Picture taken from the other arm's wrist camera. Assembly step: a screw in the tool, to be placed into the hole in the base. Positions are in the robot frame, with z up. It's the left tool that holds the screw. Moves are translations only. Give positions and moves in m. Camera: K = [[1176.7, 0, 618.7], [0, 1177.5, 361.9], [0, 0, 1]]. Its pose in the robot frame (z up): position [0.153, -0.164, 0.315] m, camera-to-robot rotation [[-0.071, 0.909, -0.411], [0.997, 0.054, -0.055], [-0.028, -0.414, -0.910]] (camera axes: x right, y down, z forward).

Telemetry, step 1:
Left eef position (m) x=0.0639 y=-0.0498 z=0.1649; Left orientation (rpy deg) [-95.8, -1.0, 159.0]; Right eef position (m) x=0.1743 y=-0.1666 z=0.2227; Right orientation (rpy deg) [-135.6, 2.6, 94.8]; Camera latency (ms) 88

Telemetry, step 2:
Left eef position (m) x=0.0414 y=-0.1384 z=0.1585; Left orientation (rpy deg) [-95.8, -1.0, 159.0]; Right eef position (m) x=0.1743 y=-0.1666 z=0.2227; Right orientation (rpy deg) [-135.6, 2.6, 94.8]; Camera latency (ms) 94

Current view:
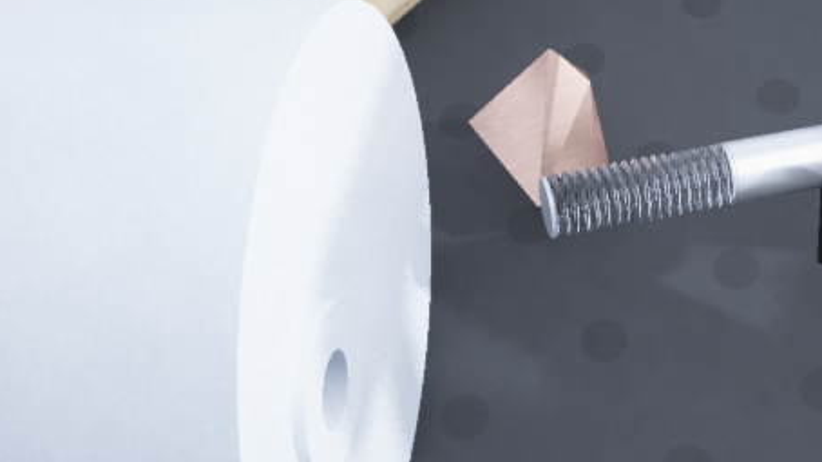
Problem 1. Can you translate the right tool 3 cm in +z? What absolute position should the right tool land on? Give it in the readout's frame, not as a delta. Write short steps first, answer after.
Now at x=0.1743 y=-0.1666 z=0.2227
Move by x=0.0000 y=0.0000 z=0.0300
x: 0.1743 + 0.0000 = 0.1743
y: -0.1666 + 0.0000 = -0.1666
z: 0.2227 + 0.0300 = 0.2527
So: x=0.1743 y=-0.1666 z=0.2527

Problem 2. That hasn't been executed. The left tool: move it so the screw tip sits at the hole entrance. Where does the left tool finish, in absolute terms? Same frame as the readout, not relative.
x=0.0794 y=-0.1603 z=0.1740
